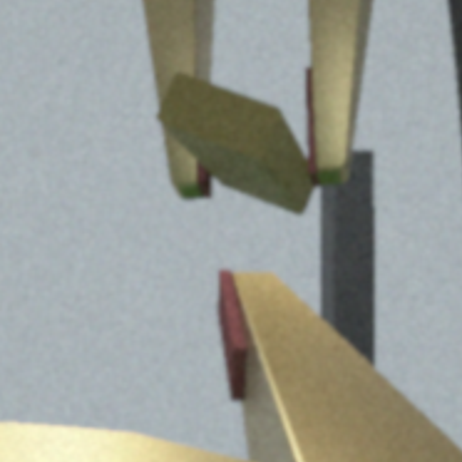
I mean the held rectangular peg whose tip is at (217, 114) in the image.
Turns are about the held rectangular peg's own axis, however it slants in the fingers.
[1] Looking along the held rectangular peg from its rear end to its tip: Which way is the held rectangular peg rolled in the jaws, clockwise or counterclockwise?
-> Counterclockwise
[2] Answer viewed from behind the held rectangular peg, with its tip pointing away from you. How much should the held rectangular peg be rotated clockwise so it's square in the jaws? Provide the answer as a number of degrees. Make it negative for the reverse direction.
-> +27
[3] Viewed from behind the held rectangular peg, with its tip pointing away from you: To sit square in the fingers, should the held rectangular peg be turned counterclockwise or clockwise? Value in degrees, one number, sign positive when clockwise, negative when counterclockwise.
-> +27
